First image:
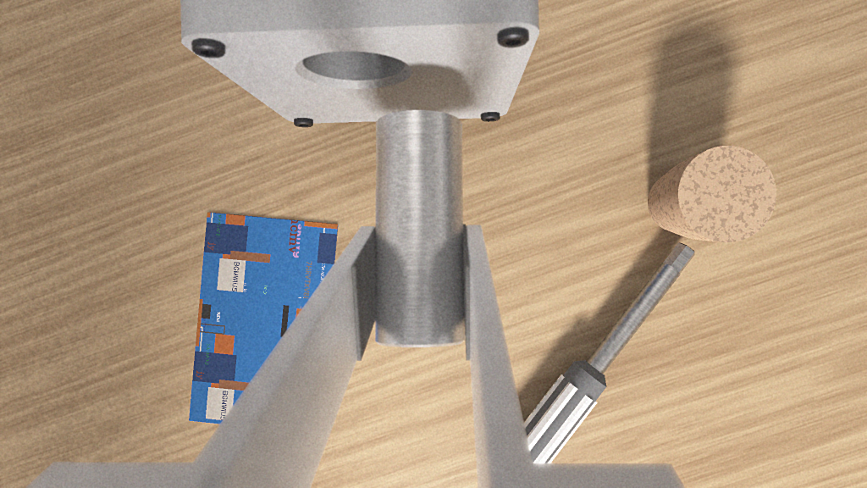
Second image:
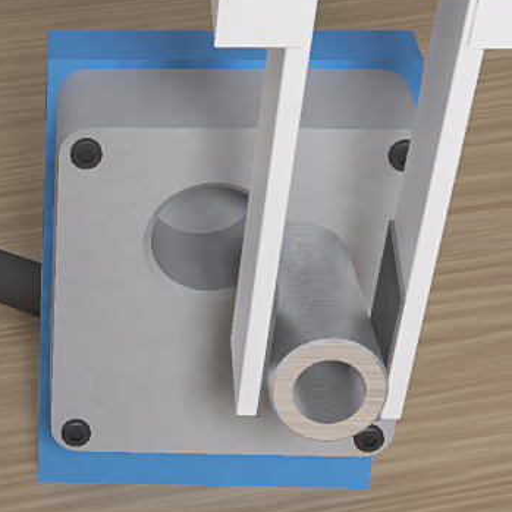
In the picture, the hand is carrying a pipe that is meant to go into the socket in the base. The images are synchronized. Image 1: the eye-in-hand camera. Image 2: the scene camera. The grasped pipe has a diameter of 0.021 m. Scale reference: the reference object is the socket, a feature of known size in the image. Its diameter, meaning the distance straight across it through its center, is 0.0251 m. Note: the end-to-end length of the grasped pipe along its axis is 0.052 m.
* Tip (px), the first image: (419, 124)
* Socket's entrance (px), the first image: (354, 72)
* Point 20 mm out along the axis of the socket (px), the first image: (356, 152)
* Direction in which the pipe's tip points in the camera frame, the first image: [-0.01, -1.00, 0.09]
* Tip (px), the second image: (297, 269)
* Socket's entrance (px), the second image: (212, 243)
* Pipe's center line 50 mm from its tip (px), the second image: (327, 385)
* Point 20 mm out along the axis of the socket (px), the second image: (219, 292)
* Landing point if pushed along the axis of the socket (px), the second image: (290, 236)
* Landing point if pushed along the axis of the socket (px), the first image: (417, 67)
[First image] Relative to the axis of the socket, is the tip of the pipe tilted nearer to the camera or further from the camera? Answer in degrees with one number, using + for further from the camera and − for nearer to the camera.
5
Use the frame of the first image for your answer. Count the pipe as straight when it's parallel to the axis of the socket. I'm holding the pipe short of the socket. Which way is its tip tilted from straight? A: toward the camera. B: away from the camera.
B
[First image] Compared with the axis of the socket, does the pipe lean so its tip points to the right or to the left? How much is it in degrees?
Right, 1 degree
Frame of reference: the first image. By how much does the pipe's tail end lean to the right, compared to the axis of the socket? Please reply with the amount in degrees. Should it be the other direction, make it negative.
-1
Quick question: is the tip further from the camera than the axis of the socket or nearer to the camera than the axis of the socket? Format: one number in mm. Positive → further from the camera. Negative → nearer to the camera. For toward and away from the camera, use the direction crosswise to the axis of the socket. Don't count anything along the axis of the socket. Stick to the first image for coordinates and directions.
-3.8
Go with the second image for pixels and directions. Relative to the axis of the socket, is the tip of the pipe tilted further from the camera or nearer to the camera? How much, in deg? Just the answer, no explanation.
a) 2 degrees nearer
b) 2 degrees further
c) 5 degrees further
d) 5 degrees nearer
c
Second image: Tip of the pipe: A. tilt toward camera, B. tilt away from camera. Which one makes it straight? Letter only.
A
